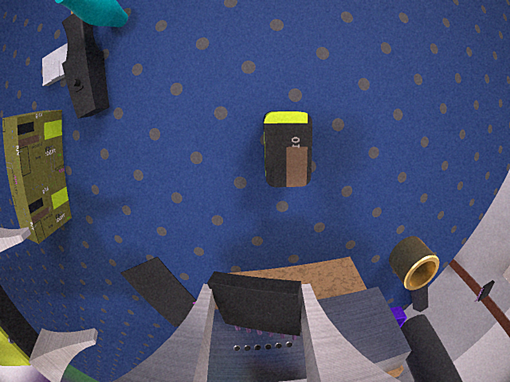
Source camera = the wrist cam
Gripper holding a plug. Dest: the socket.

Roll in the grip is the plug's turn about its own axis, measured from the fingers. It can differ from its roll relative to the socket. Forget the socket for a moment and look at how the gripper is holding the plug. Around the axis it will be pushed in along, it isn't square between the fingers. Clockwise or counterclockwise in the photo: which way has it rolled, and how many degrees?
clockwise, 17 degrees
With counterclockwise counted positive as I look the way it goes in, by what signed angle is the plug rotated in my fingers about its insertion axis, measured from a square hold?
-17°
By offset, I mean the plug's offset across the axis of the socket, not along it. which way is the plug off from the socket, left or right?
right
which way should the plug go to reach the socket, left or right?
left
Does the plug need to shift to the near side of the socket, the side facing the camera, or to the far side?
far
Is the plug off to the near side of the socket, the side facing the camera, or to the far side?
near
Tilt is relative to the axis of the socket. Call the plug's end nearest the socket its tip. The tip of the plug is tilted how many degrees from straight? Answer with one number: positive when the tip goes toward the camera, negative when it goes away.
-3°
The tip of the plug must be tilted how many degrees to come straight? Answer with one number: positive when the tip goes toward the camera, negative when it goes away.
+3°
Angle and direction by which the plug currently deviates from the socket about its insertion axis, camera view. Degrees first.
17° clockwise
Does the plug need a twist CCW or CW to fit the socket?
It needs a 17° twist CCW.
